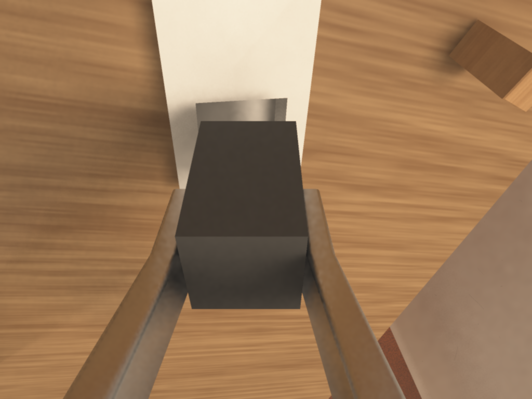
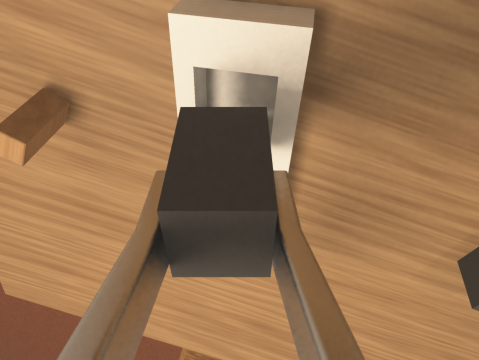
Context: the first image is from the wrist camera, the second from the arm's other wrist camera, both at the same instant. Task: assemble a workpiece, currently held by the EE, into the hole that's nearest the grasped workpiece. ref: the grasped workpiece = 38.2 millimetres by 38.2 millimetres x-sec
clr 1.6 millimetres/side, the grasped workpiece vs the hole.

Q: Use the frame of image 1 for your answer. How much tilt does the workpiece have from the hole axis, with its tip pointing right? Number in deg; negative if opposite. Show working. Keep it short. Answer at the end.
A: Tip at [249, 159]
50 mm back along its center line: [245, 247]
If it were straight, that would be at [271, 246]
The difference has a component of 26.0 px left
At about 2.92 px/mm, that's 26.0 / 2.92 = 8.9 mm
Its back end leans asin(8.9 / 50) = 10° that way, so its tip points right
Answer: +10
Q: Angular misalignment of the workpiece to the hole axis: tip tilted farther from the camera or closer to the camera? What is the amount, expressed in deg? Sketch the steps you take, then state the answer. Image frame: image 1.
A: If it were straight, the workpiece would be seen about 38° from end-on
It's seen about 37° from end-on
Its back end leans 38 - 37 = 1° closer to the camera, so its tip points farther from the camera
Answer: 1° farther
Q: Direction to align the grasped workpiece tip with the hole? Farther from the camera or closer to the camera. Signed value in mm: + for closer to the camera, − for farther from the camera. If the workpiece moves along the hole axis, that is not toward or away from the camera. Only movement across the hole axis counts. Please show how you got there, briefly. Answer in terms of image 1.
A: Image 1: tip at [249, 159], hole at [242, 139]
Image 2: tip at [224, 141], hole at [234, 109]
Let g be the gap along the axis, d the offset away from image 1's camera, and s the offset to the right in image 1
s ≈ 1.0 mm
In image 1 it looks 9.1 mm out along the axis: 0.57 g + 0.82 d = 9.1
In image 2 it looks 15.9 mm out along the axis: 0.55 g - 0.74 d + 0.39 s = 15.9
Solving: g = 22.3 mm, d = -4.4 mm
Answer: -4.4
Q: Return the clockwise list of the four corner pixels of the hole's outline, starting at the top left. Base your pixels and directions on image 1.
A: [195, 103], [287, 97], [281, 169], [202, 176]
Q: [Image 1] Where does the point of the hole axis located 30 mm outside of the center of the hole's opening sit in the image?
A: [252, 178]
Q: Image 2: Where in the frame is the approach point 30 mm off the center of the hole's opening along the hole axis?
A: [221, 143]
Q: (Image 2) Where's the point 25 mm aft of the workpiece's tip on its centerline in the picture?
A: [223, 176]
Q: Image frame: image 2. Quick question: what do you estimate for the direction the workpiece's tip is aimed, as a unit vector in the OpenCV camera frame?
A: [0.00, -0.68, 0.73]
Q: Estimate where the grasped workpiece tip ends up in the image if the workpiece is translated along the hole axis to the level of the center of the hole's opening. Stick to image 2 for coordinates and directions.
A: [233, 116]
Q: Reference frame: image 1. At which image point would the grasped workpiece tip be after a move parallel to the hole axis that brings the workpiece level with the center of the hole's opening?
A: [242, 131]
